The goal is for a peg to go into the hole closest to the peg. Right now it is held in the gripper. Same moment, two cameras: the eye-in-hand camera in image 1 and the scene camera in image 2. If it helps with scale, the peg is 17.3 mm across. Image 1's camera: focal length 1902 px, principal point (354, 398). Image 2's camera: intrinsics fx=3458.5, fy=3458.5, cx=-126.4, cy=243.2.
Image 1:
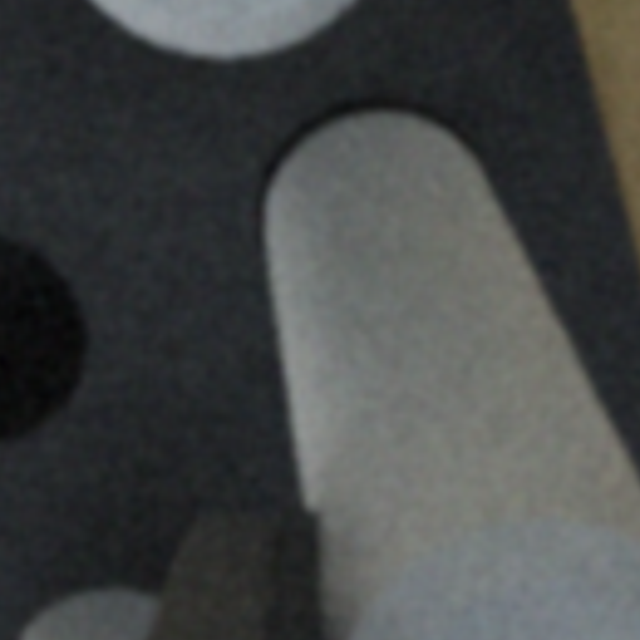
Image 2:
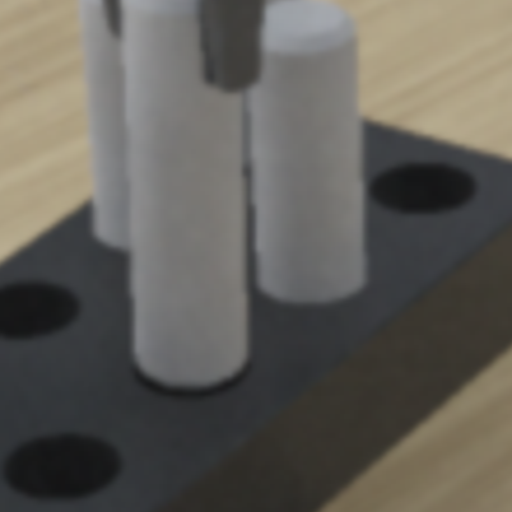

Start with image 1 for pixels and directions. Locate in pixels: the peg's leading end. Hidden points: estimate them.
(376, 215)

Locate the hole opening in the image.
(375, 213)

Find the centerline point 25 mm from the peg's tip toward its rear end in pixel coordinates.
(415, 337)

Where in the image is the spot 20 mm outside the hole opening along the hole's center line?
(391, 306)

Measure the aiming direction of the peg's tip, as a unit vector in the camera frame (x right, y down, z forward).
[-0.09, -0.41, 0.91]

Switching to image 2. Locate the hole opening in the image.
(191, 366)

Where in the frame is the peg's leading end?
(191, 363)

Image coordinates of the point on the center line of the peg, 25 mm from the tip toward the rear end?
(187, 229)

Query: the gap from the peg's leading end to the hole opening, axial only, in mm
0

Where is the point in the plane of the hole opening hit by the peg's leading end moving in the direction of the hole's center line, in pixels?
(191, 366)

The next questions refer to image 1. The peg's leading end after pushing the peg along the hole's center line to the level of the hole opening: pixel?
(375, 213)

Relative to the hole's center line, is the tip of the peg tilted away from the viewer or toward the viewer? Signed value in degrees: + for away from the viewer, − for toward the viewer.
-1

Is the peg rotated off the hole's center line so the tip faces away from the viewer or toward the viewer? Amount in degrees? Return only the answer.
1° toward

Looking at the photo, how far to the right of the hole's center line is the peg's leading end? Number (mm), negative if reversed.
0

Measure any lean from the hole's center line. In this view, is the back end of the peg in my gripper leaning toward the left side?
No

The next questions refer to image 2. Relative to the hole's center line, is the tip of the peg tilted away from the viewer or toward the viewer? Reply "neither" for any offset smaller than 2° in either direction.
away

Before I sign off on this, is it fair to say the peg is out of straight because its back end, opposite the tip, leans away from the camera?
No
